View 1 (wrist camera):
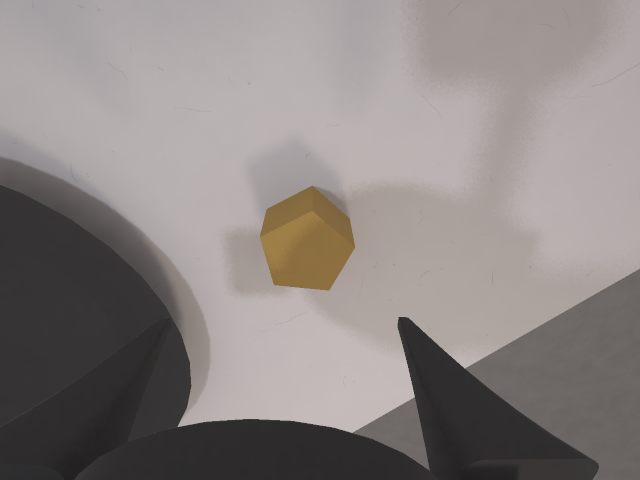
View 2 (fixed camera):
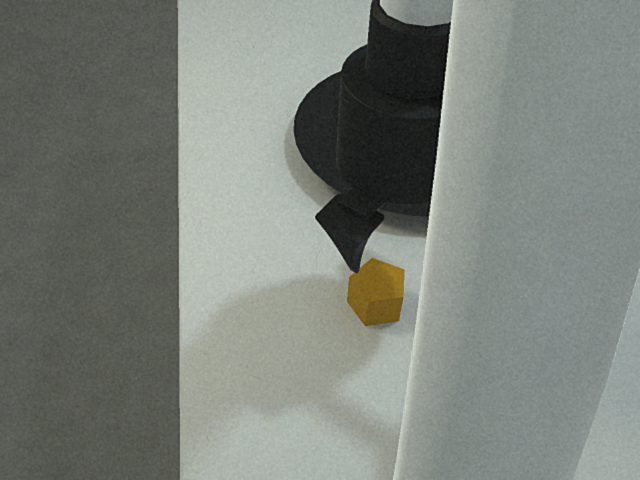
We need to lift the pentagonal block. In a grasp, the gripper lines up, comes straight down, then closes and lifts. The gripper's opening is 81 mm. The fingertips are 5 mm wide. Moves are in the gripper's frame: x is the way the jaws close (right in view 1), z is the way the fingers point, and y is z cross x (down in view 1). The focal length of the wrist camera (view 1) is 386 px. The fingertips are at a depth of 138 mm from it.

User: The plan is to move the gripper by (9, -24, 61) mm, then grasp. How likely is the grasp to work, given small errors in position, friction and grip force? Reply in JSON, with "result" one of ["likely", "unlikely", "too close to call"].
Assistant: {"result": "unlikely"}

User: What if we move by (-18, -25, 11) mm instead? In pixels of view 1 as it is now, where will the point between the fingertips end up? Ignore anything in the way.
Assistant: (232, 246)

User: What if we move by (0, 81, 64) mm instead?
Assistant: (296, 353)

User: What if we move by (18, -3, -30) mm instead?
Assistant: (340, 384)

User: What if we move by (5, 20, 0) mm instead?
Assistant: (300, 362)
